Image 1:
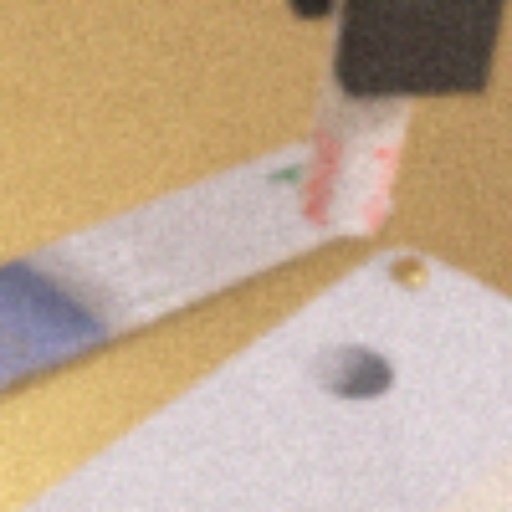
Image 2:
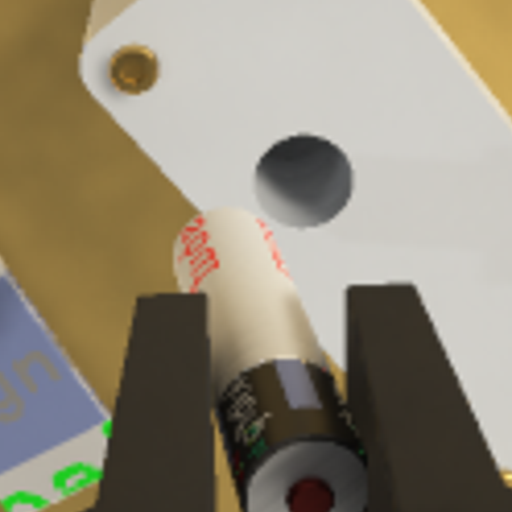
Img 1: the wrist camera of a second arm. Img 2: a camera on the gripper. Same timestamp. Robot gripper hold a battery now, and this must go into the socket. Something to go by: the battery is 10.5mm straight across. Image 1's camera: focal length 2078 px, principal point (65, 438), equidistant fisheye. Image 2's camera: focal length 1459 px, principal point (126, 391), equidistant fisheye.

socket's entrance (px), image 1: (348, 370)
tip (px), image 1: (339, 209)
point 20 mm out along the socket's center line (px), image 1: (374, 232)
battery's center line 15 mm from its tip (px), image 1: (362, 109)
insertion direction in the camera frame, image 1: [-0.07, 0.77, 0.64]
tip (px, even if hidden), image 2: (223, 253)
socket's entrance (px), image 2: (303, 182)
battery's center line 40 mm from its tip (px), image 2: (298, 466)
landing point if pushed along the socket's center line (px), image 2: (219, 191)
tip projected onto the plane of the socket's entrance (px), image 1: (319, 323)
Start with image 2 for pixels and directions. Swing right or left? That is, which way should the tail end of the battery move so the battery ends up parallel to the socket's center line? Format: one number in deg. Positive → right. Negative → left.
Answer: -7
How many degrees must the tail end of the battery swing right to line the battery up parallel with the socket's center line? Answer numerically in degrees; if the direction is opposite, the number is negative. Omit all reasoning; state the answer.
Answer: -7
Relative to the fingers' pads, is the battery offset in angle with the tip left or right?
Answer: left
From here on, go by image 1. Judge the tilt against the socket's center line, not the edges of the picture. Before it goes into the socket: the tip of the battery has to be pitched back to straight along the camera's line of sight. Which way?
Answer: Toward the lens
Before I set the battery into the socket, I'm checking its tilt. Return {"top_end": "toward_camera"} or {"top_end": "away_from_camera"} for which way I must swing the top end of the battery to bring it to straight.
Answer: {"top_end": "away_from_camera"}
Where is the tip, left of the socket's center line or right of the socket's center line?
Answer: left
